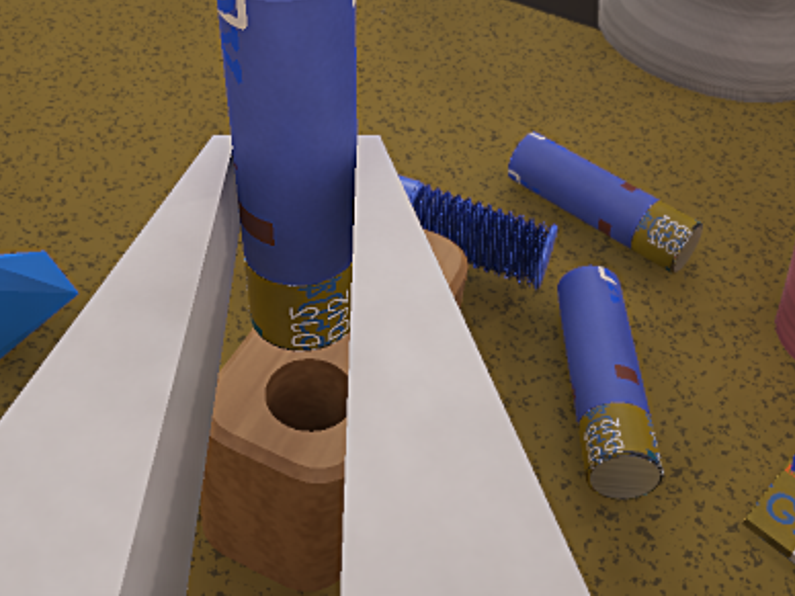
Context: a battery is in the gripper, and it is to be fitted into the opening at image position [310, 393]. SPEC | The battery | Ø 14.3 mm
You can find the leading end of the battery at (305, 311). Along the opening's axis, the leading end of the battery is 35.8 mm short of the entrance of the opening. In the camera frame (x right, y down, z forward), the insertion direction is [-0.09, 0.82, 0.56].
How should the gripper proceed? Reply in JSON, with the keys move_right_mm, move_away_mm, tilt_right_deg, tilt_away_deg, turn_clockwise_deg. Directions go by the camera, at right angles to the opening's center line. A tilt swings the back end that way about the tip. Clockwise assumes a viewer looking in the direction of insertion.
{"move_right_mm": 1.6, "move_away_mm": 15.8, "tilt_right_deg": 5, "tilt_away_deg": 0, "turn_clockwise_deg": 0}
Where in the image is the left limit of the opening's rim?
(265, 391)
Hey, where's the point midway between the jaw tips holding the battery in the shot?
(299, 167)
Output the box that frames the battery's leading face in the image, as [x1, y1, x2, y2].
[250, 272, 359, 353]
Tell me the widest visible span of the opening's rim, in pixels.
90 px
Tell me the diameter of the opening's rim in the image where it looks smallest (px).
72 px
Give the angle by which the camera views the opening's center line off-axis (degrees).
39 deg
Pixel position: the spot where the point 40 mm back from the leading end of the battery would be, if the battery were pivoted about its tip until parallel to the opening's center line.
(323, 49)
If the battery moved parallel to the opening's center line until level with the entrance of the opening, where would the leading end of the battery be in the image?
(293, 477)
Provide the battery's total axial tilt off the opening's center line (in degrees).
5 deg
